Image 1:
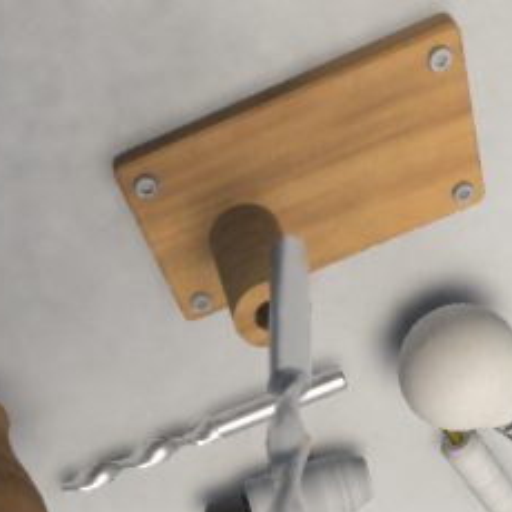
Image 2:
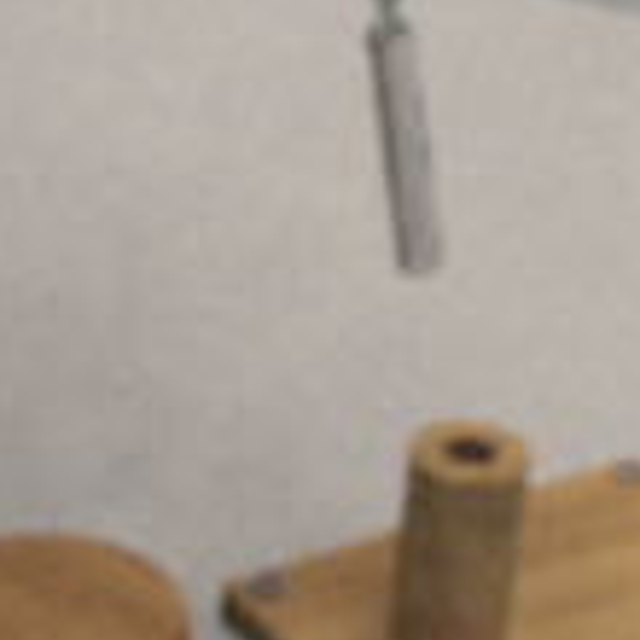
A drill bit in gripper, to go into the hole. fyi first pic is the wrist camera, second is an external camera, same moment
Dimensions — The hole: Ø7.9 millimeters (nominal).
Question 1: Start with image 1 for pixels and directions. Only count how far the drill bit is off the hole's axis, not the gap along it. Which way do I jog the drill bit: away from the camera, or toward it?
away
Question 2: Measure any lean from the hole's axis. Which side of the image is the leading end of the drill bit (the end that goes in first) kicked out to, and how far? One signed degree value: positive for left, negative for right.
-12°
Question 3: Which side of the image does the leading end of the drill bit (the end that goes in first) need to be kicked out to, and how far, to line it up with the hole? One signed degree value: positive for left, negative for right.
12°
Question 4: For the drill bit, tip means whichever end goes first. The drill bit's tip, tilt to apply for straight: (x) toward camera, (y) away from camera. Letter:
x
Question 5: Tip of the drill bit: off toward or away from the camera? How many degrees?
Away, 5°
